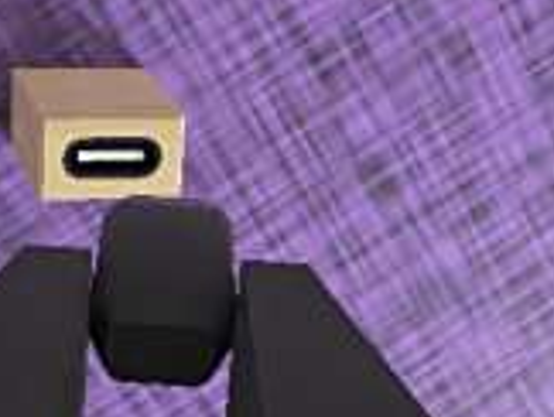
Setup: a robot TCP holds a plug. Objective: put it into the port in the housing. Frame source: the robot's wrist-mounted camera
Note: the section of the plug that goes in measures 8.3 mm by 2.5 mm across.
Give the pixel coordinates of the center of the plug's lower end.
(168, 209)

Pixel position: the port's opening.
(112, 158)

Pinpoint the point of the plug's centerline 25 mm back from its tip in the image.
(161, 331)

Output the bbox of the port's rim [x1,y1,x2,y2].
[69, 143, 155, 173]

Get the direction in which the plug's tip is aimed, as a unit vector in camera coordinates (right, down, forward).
[0.00, -0.40, 0.92]

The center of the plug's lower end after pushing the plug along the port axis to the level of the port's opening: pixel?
(113, 133)

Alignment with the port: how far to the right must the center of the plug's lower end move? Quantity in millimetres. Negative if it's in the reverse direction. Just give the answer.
-0.2

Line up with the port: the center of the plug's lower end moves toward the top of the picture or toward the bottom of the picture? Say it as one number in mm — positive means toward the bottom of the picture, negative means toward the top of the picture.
2.6

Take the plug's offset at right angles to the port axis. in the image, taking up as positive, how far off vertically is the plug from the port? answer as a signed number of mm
+2.6 mm

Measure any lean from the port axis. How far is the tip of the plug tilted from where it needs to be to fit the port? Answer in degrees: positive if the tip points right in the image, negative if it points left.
+15°

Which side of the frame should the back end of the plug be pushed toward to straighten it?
Right
